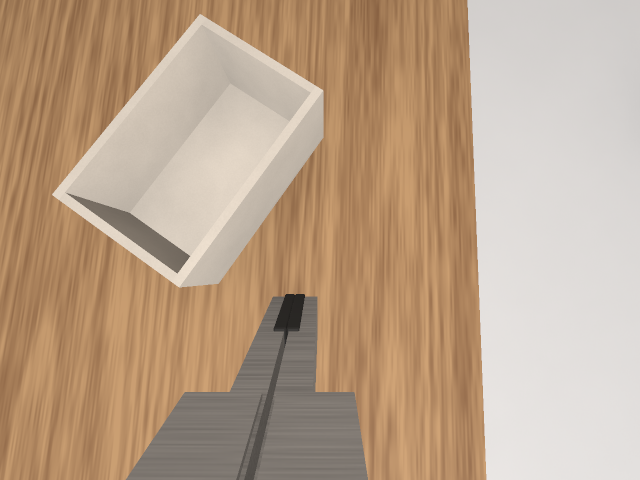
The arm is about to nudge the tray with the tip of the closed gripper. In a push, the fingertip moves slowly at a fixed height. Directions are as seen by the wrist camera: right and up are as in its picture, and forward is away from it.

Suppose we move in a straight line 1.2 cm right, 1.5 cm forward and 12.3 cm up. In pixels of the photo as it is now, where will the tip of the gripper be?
(319, 88)

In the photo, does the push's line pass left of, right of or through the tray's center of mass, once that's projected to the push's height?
Right of it

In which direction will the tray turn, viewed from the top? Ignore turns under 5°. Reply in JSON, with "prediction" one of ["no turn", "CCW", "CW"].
{"prediction": "CCW"}

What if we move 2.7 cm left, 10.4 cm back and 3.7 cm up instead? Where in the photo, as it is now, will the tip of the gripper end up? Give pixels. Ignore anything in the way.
(15, 240)
